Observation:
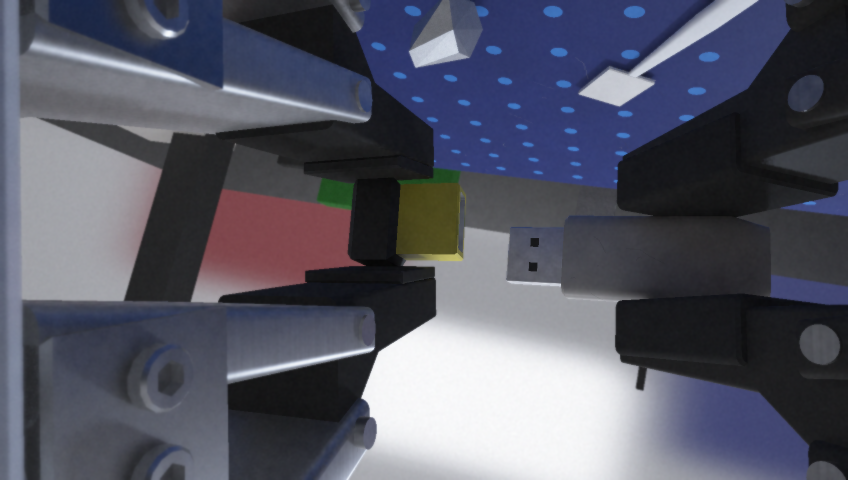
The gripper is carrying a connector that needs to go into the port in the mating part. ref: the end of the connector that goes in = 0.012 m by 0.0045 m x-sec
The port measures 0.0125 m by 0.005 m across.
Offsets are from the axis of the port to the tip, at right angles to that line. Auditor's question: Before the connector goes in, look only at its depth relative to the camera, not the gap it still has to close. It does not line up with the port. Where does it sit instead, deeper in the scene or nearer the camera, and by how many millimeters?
Deeper in the scene, 7 mm
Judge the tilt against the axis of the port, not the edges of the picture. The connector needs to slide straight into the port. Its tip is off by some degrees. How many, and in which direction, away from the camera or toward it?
9 degrees, away from the camera.
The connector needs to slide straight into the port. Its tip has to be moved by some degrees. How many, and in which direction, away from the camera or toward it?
9 degrees, toward the camera.
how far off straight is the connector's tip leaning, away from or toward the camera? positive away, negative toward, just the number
+9°
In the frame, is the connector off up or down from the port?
down
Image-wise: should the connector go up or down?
Up
